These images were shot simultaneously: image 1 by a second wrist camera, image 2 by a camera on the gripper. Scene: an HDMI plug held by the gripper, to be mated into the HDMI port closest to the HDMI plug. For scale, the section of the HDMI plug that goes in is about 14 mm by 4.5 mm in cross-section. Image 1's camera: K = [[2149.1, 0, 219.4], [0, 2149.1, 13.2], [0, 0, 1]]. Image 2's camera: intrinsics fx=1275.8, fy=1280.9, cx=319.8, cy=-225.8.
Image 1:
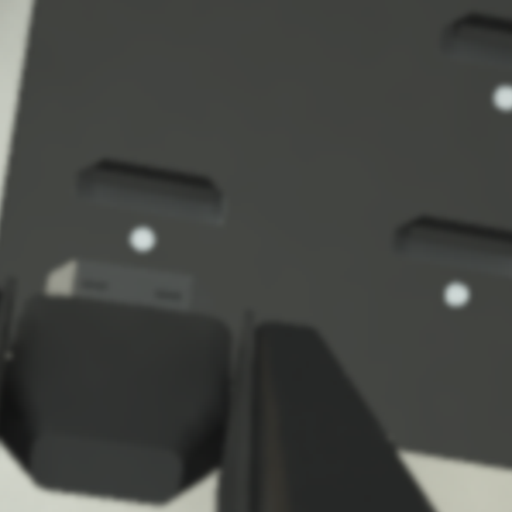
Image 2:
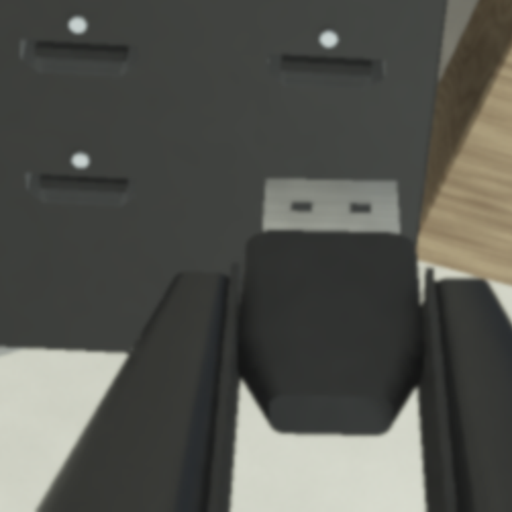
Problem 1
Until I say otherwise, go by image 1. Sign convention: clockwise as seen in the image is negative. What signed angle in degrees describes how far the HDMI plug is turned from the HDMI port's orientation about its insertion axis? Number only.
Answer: 2

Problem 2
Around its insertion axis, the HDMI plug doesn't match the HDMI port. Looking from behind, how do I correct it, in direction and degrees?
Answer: Clockwise by 2°
